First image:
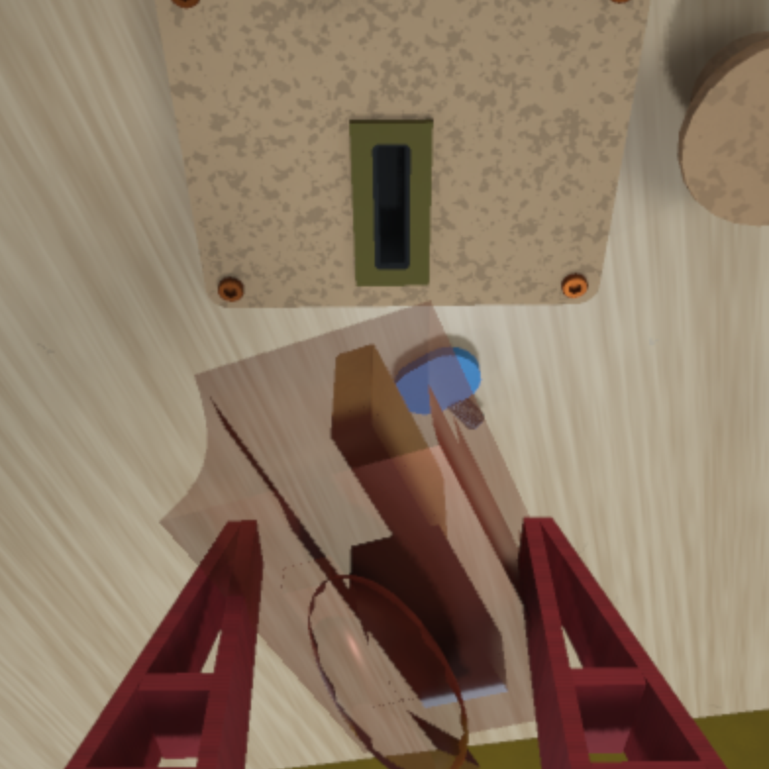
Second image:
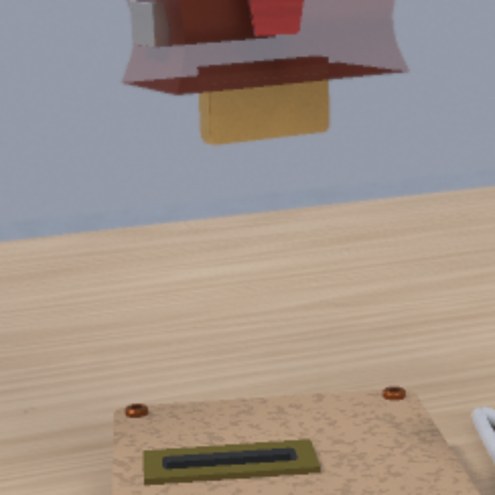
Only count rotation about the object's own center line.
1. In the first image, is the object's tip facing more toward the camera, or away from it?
away

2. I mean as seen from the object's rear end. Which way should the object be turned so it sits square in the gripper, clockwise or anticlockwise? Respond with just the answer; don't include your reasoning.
clockwise

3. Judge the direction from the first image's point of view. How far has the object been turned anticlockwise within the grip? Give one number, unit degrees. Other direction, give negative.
21

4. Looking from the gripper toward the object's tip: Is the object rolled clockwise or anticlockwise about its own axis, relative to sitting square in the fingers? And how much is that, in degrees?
anticlockwise, 21°

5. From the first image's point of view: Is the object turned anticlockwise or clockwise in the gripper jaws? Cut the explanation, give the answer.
anticlockwise
